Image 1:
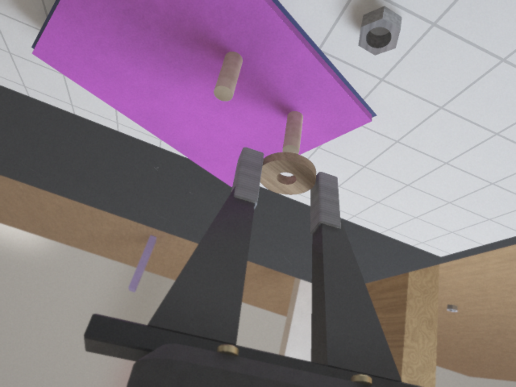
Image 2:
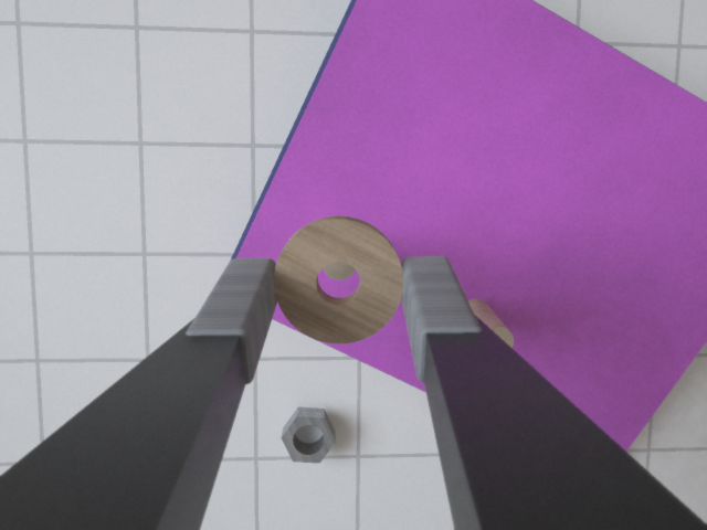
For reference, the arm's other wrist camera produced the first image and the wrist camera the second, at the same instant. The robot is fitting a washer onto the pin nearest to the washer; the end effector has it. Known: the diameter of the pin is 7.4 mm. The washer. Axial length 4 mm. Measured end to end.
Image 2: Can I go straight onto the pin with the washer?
Yes. It's lined up and straight, so guide it straight on.
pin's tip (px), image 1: (290, 150)
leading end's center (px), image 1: (287, 170)
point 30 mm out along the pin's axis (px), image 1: (283, 209)
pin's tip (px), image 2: (339, 263)
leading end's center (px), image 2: (339, 277)
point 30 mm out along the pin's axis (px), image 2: (333, 308)
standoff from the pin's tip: 11.0 mm
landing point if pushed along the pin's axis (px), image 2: (340, 264)
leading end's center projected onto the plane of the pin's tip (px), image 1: (290, 150)
